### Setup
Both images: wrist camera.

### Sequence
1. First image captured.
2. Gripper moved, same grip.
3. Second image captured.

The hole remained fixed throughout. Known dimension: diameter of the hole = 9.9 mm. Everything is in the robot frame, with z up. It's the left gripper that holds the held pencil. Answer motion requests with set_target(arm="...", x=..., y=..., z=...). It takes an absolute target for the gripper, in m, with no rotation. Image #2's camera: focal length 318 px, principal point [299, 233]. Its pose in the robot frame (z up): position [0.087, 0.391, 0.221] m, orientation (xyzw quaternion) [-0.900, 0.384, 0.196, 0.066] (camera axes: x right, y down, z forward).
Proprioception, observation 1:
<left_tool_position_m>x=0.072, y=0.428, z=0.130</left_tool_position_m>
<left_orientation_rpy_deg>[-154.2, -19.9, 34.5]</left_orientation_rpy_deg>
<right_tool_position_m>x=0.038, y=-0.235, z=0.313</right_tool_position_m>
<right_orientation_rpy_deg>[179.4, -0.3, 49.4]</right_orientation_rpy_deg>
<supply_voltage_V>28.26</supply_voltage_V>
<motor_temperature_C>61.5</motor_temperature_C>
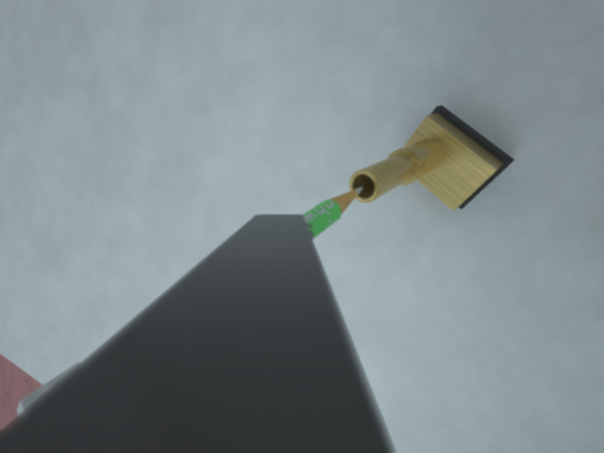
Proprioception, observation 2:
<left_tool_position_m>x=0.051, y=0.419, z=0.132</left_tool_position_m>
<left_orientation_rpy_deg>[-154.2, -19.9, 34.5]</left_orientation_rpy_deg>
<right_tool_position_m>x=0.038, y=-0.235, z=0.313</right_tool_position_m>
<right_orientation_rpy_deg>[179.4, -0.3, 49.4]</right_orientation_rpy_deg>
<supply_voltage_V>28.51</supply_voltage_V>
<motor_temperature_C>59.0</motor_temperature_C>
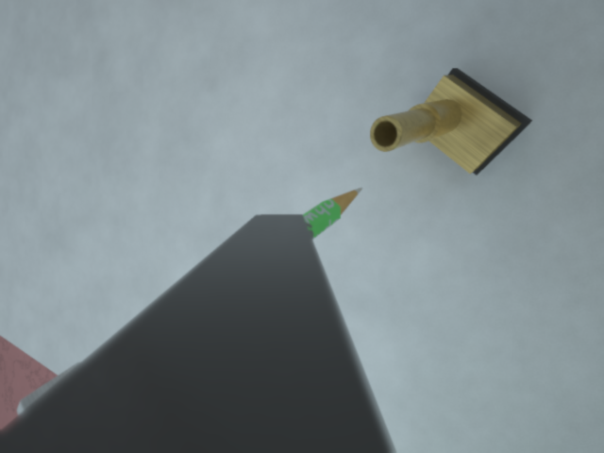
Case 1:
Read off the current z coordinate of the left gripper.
0.132
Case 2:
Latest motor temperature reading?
59.0 C
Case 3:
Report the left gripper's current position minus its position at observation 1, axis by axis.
x=-0.021, y=-0.009, z=0.002
